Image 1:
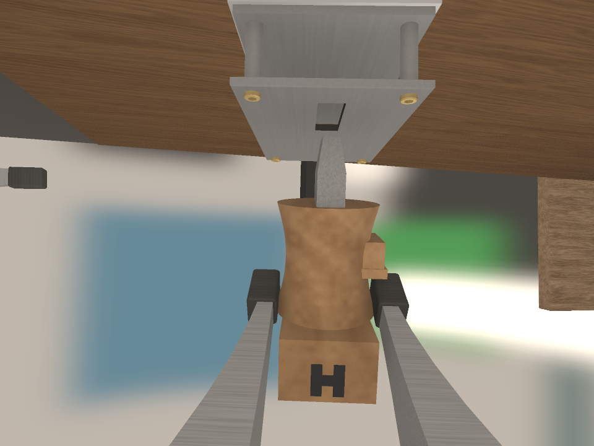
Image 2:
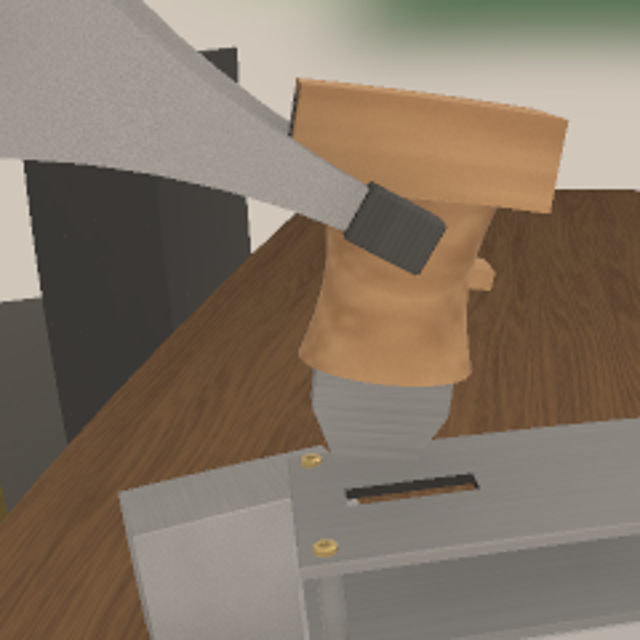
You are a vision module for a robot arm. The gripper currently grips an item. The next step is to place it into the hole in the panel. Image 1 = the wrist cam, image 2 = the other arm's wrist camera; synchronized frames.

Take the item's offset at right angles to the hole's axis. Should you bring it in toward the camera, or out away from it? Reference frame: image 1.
Out away from it

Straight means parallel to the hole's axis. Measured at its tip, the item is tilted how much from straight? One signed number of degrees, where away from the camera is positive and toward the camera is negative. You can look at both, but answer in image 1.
-11°
